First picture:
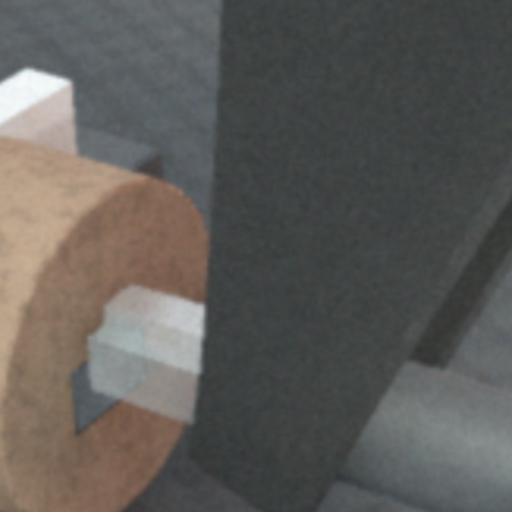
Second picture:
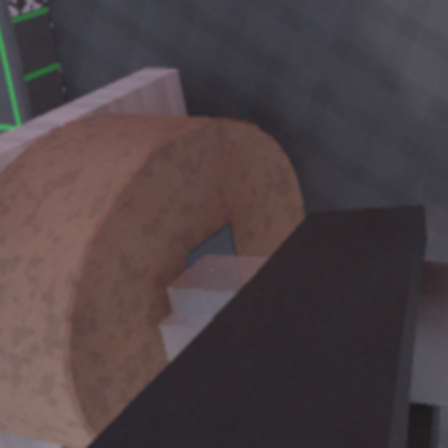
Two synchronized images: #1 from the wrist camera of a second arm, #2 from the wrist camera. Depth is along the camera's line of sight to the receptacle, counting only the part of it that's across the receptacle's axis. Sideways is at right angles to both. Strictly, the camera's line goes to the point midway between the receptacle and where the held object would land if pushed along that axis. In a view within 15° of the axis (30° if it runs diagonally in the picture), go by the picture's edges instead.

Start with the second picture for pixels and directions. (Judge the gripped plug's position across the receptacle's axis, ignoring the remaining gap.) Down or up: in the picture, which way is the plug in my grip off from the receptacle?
down
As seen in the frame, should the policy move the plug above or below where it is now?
Above
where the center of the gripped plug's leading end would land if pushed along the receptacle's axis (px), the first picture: (106, 333)
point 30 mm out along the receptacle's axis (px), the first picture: (346, 459)
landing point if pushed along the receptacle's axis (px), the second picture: (185, 310)
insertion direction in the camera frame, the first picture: [-0.87, -0.32, 0.38]
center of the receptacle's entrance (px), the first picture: (109, 376)
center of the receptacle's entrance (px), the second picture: (217, 283)
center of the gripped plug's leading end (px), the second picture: (195, 312)
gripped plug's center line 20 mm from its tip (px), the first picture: (280, 390)
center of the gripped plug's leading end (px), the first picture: (118, 337)
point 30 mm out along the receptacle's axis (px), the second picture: (420, 309)
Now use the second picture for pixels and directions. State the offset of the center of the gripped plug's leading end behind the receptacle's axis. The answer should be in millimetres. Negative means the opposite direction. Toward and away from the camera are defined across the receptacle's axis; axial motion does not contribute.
-4
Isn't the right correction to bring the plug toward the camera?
No
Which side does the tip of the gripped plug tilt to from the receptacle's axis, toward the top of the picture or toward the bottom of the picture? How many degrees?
3° down
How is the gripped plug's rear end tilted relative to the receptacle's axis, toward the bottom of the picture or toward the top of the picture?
up
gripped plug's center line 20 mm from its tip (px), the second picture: (333, 322)
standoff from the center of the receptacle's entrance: 2 mm
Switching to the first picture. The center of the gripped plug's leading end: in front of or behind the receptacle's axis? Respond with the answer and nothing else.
in front
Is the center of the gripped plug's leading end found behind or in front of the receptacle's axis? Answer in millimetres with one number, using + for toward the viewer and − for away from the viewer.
3
